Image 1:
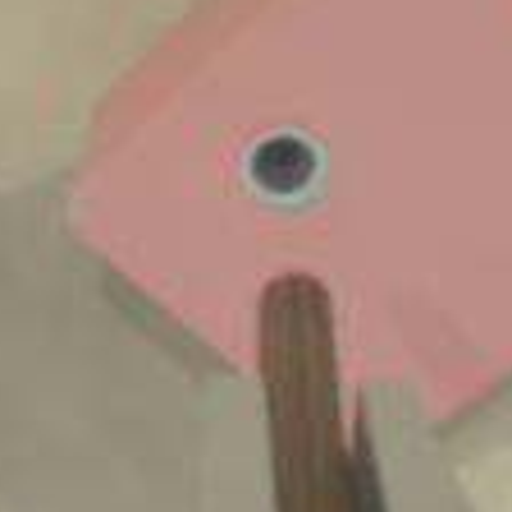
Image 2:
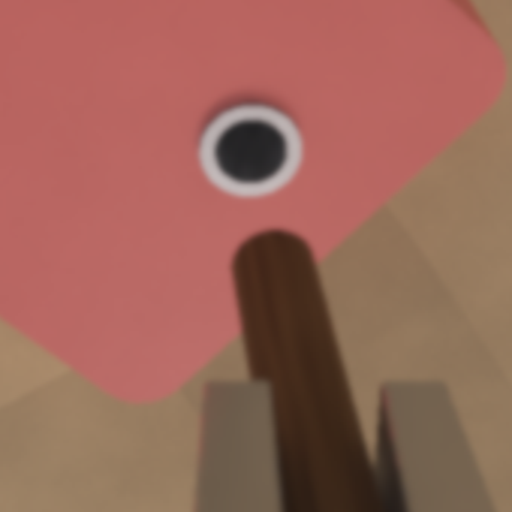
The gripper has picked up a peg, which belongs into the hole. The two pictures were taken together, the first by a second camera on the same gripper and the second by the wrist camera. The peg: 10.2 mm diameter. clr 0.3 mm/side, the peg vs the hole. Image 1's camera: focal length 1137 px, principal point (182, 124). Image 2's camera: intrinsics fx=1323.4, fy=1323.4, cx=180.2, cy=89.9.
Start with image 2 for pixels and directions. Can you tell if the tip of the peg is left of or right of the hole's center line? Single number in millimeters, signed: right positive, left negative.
+0.5
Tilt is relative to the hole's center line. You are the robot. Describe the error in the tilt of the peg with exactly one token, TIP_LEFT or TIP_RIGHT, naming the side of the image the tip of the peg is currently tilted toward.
TIP_LEFT
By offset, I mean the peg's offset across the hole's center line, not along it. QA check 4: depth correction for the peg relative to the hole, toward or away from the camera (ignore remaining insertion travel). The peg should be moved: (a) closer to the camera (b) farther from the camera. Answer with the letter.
b
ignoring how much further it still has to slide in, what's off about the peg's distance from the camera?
it's too close
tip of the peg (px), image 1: (294, 303)
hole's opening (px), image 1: (282, 165)
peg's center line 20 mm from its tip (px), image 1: (299, 394)
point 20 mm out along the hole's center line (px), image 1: (290, 226)
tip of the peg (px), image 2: (273, 265)
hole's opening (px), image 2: (251, 151)
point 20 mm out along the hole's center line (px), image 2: (262, 223)
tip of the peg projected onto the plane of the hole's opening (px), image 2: (251, 130)
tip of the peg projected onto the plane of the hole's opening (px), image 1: (281, 183)
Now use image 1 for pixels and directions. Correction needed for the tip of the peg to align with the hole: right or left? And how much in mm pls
0.6 mm right
